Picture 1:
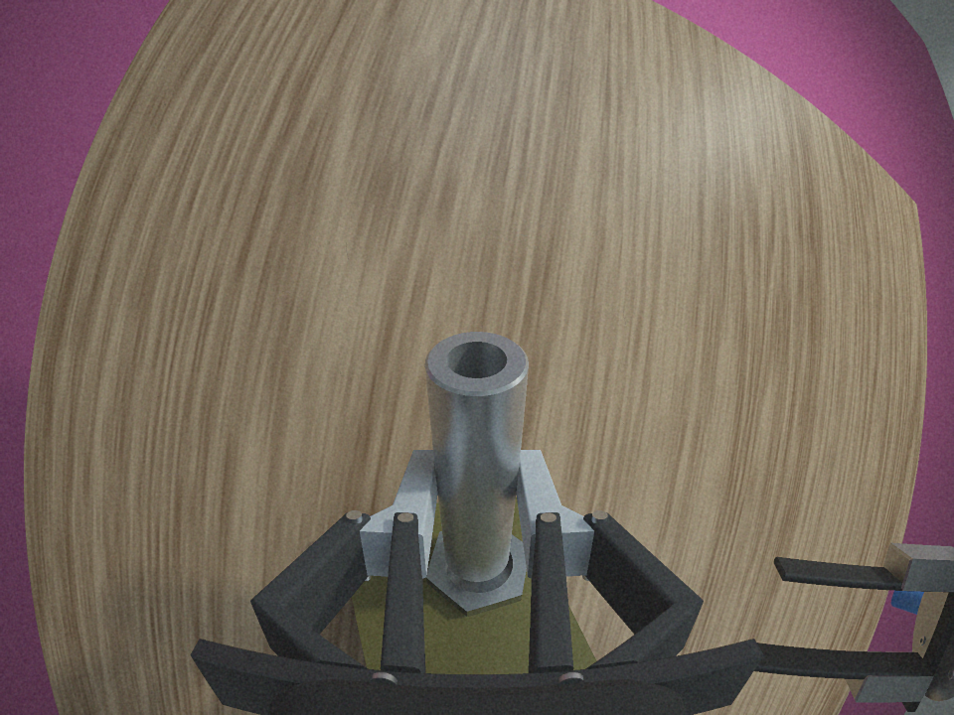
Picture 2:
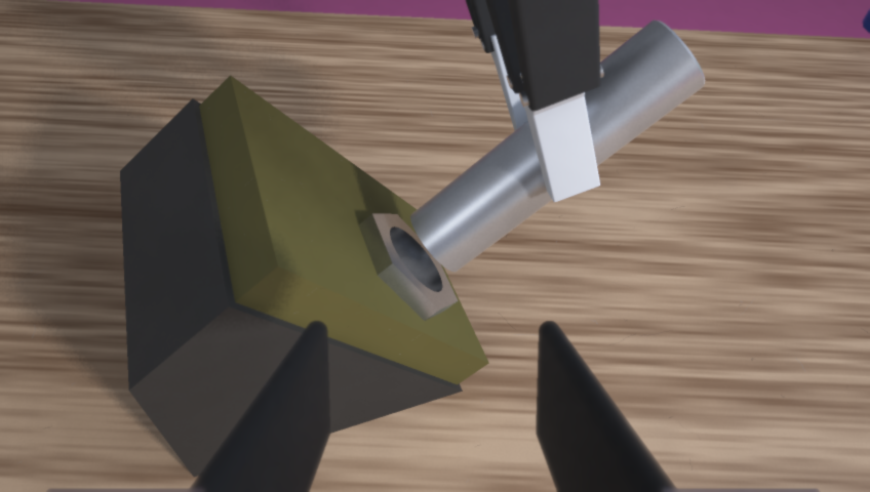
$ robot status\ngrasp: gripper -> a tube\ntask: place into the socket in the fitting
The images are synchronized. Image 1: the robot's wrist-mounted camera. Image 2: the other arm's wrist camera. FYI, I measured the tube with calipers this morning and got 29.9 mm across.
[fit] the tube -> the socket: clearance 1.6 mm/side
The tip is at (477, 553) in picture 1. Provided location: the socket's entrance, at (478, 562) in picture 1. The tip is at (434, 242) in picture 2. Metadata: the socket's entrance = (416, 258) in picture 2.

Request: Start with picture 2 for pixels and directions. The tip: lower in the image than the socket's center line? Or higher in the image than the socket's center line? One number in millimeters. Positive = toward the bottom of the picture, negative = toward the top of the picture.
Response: -0.9
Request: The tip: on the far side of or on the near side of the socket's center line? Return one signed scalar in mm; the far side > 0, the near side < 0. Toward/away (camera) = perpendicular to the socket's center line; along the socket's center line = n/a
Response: 0.5
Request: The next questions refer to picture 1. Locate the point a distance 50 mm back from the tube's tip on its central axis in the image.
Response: (477, 492)
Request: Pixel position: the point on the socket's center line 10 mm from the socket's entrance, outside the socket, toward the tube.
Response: (479, 553)
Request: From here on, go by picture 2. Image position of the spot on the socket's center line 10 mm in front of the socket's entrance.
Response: (435, 244)
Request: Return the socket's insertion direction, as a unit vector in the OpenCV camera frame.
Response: [-0.76, 0.59, 0.27]
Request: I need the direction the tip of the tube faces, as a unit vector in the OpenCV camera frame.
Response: [-0.76, 0.59, 0.27]
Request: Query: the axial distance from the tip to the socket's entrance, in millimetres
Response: 10.3 mm
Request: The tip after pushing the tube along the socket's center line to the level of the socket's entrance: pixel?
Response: (415, 256)
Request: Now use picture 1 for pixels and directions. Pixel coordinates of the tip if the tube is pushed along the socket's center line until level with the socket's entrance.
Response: (477, 563)
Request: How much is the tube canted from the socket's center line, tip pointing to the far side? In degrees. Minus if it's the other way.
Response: 0
